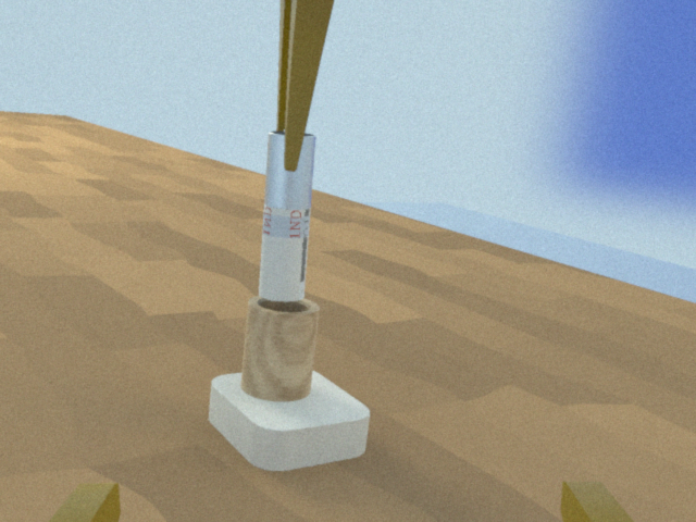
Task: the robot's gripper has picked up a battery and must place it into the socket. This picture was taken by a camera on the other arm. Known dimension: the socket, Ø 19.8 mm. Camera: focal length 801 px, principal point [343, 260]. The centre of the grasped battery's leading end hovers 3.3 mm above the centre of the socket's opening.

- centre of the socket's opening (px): [284, 304]
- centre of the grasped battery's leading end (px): [281, 296]
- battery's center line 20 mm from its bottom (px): [284, 247]
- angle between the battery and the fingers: 3°
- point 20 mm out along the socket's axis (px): [288, 256]
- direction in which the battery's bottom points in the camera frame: [-0.08, 0.97, 0.22]
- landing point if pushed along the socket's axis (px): [280, 304]
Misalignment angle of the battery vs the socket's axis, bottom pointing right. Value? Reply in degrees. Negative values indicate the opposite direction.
2
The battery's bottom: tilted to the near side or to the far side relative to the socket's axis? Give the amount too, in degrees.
0°
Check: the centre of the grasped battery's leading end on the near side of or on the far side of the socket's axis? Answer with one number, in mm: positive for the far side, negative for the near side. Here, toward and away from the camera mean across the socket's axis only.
0
